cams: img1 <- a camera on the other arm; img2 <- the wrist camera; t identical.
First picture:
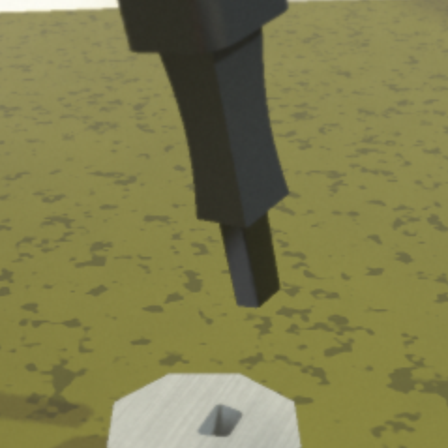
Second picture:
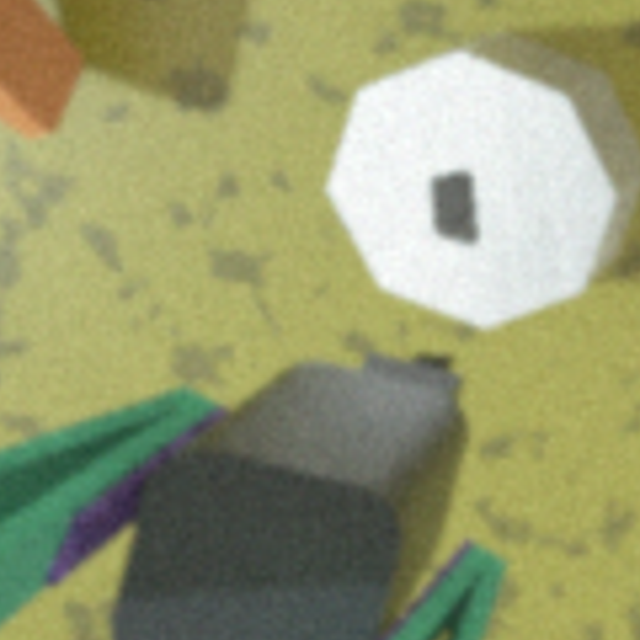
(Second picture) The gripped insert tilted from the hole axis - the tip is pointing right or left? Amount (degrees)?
left, 10.2°
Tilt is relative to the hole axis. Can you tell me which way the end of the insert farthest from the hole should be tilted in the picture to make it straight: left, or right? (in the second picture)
Left
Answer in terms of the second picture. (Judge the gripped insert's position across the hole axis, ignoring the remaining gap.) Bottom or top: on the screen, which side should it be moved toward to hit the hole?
top
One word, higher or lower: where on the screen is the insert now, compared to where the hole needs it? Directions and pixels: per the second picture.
lower
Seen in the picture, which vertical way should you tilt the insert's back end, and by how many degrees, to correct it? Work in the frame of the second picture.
Down, 7.3°
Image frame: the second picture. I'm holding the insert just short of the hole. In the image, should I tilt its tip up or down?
Up
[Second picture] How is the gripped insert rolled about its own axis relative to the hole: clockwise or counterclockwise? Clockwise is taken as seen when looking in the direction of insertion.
clockwise
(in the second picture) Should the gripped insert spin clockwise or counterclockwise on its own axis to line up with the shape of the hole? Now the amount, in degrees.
counterclockwise, 17.7°
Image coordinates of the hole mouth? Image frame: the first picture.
(221, 421)
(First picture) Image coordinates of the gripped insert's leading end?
(260, 296)
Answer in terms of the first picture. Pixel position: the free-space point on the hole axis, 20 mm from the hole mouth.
(222, 301)
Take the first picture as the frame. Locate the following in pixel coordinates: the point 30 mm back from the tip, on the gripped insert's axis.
(221, 95)
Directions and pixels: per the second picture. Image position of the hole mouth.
(453, 207)
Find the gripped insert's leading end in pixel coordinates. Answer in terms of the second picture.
(427, 384)
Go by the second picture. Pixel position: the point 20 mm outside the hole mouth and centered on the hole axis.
(389, 253)
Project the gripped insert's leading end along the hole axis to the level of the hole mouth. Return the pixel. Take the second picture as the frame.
(466, 346)
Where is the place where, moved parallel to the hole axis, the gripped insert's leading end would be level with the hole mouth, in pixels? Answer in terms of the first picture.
(257, 369)
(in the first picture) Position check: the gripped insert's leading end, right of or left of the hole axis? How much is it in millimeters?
right, 5 mm
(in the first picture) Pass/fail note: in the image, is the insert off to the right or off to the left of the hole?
Off to the right
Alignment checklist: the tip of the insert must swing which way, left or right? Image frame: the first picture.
left
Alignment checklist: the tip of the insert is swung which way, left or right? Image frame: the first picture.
right
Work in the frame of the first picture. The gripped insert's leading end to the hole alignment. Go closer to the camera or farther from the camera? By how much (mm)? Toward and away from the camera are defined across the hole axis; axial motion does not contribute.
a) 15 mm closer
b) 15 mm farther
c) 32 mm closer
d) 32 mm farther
a
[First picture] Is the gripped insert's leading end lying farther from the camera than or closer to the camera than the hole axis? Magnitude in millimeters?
farther, 15 mm
